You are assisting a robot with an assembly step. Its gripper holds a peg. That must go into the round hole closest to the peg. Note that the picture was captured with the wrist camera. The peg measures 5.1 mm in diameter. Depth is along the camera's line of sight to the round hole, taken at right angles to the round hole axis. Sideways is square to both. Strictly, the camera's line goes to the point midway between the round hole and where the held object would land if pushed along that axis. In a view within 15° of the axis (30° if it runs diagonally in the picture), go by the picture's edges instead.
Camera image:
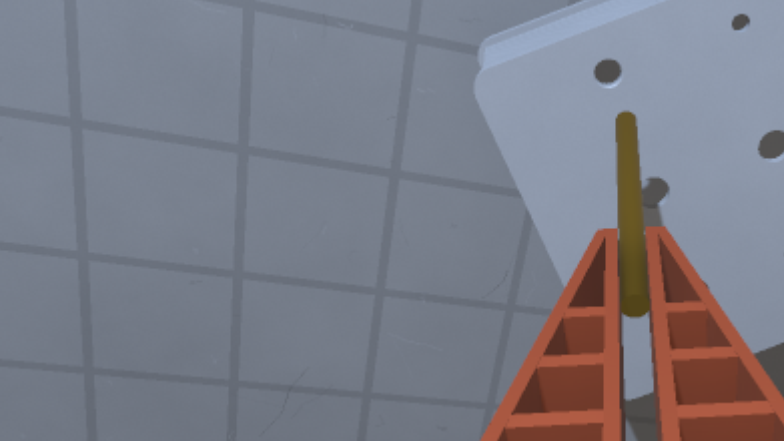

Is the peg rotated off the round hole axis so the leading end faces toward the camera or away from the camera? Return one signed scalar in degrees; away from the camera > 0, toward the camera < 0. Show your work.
Leading end at (626, 120)
50 mm back along its center line: (632, 241)
If it were straight, that would be at (663, 209)
The difference has a component of 18.8 px away from the camera
At about 4.74 px/mm, that's 18.8 / 4.74 = 4.0 mm
Its tail end leans asin(4.0 / 50) = 5° that way, so its leading end points toward the camera
=> -5
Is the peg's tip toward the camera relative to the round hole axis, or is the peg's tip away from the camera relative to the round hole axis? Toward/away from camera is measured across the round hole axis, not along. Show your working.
Leading end at (626, 120), round hole at (608, 73)
Gap along the axis ≈ 17.2 mm
Pushed straight in, it lands at (617, 99)
Its miss has a component of 26.8 px away from the camera
Scale that way ≈ 3.74 px/mm
Offset = 26.8 / 3.74 = 7.2 mm
=> Away
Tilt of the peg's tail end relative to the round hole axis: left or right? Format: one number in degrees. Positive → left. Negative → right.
+9
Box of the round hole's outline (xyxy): [595, 60, 621, 86]
